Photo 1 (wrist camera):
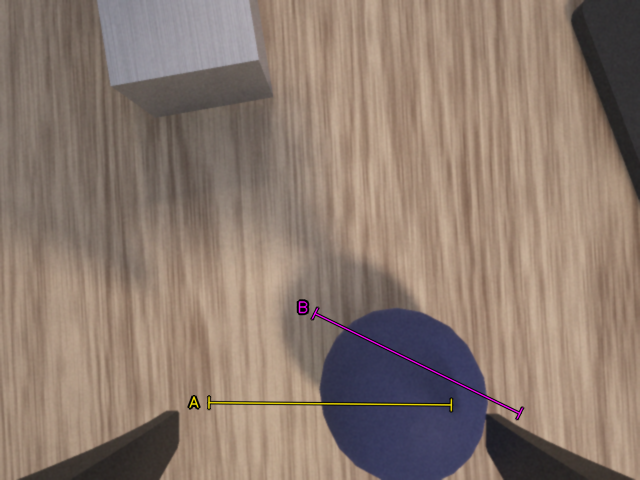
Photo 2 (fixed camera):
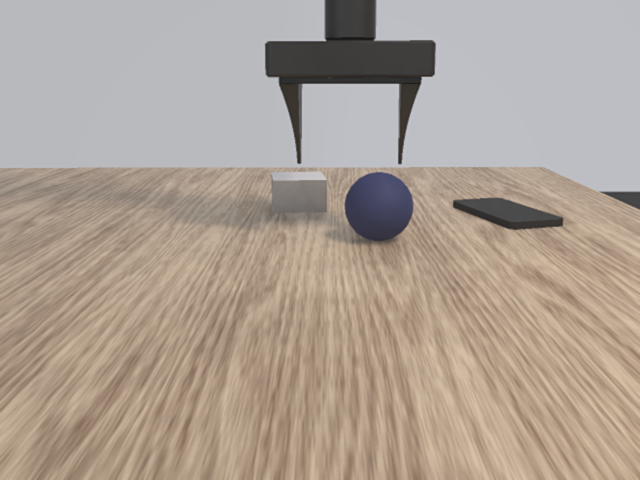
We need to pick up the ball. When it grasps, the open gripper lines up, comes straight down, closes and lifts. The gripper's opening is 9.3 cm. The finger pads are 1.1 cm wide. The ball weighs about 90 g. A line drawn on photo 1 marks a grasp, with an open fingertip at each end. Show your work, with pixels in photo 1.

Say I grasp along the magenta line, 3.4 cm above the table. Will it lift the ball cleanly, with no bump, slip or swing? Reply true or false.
Open fingertips: (314, 313) and (519, 413)
Way in: clear.
The fingers overlap it by 3.1 cm from their tips.
Width at the pads: 6.3 cm
Once gripped, the pads press on it about 20° from head-on.
Weight: about 90 g
Center of mass: (399, 389), 1.3 cm horizontally from the middle of where it's gripped
The pads can hold that.
Answer: true
